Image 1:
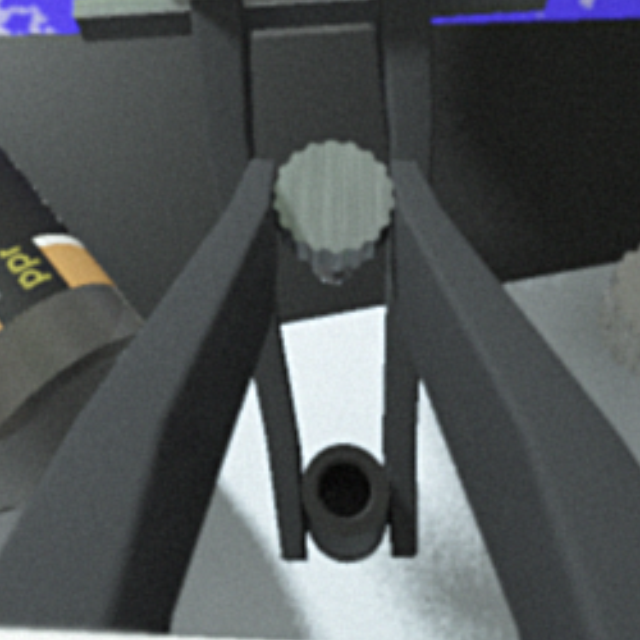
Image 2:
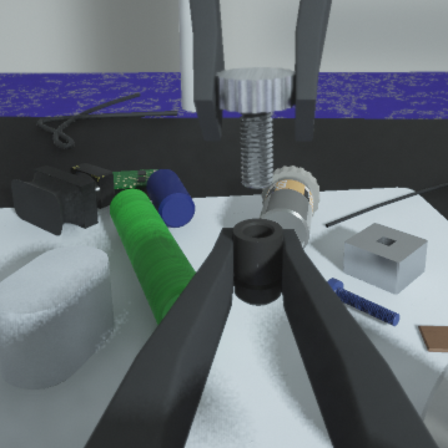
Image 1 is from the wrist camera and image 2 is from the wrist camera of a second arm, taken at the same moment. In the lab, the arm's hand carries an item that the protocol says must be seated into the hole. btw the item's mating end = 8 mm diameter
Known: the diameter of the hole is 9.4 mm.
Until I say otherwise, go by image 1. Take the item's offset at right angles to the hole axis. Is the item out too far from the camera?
Yes

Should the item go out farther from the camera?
No

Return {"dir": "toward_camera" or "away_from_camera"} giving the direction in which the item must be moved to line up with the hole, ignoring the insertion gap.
{"dir": "toward_camera"}

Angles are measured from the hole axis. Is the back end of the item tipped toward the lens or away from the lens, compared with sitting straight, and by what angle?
Toward the lens, 2°

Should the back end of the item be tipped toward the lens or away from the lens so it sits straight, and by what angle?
Away from the lens, 2°

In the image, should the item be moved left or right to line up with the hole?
Right

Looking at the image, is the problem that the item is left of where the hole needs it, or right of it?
It's left of it.

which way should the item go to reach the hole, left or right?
right
